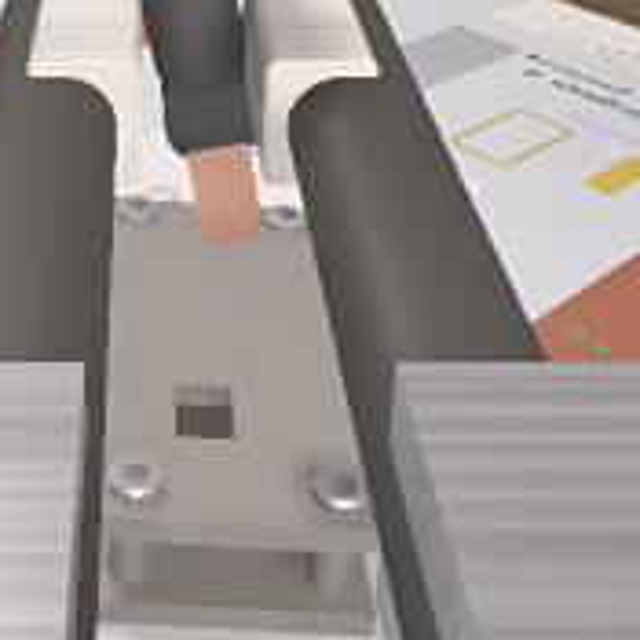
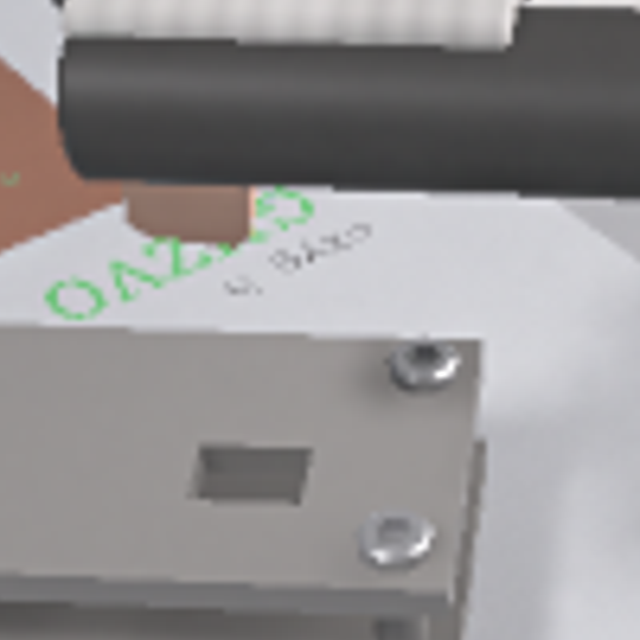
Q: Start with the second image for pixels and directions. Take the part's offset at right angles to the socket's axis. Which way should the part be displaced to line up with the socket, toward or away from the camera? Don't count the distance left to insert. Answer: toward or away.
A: toward
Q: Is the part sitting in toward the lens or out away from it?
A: out
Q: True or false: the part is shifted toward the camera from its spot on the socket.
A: False
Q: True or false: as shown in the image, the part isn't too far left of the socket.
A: False
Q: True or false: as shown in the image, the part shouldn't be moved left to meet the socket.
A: True
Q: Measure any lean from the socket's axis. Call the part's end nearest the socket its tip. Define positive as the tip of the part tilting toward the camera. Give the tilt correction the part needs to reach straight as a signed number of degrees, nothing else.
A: 16
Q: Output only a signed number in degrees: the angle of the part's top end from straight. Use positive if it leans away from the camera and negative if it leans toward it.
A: -16
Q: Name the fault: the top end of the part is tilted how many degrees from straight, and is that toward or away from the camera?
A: 16 degrees toward the camera
